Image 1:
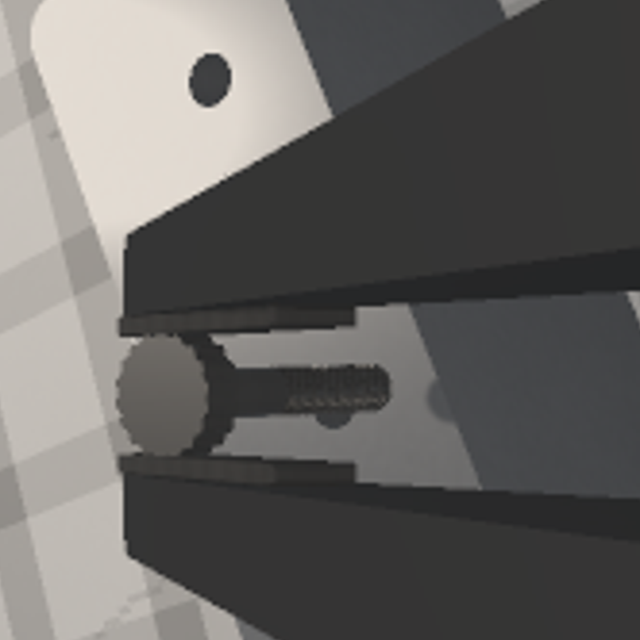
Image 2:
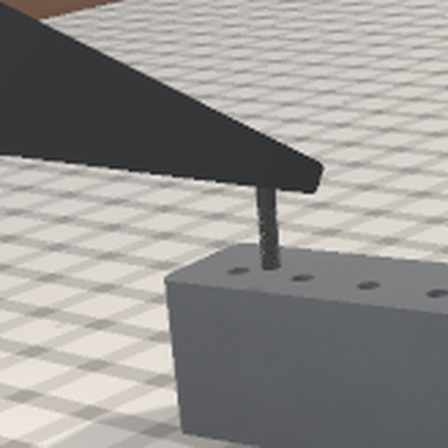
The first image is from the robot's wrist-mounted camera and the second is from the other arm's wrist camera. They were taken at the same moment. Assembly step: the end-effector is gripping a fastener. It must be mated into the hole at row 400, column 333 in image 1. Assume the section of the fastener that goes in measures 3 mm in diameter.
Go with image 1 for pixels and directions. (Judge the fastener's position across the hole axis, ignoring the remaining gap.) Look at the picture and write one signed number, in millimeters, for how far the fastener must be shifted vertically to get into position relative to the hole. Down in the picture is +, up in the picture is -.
+0.8 mm
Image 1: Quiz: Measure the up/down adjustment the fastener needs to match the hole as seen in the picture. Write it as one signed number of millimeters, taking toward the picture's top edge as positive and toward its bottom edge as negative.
-0.8 mm
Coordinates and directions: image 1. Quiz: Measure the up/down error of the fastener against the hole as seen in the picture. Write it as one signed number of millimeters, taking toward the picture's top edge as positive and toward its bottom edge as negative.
+0.8 mm
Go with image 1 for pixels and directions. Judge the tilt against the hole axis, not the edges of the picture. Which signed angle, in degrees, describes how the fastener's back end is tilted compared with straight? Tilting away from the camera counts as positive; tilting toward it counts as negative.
+2.4°
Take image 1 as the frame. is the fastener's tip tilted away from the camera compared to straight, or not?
no
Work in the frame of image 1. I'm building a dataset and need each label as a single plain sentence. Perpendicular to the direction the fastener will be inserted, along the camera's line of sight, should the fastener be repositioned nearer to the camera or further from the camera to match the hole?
It should be repositioned further from the camera.
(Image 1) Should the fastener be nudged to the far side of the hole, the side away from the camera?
Yes
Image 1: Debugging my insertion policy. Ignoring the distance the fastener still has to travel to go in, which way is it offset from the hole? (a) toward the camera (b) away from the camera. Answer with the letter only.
a
